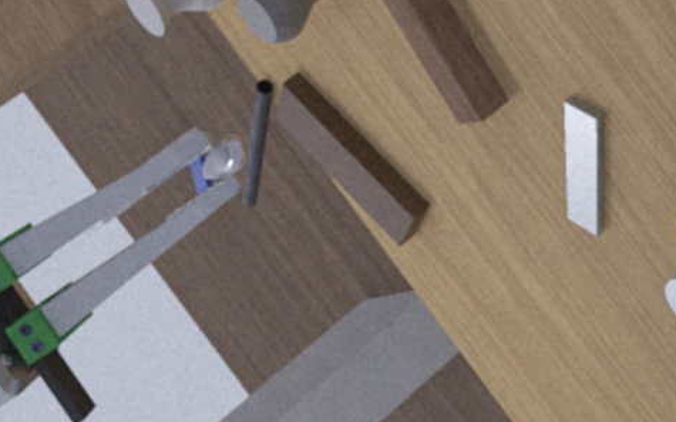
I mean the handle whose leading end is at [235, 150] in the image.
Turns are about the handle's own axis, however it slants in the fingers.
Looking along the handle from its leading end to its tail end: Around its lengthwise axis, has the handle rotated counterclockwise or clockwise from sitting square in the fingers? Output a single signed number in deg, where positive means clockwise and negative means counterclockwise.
20
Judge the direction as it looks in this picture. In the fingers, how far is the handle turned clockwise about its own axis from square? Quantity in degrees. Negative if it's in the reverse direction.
20
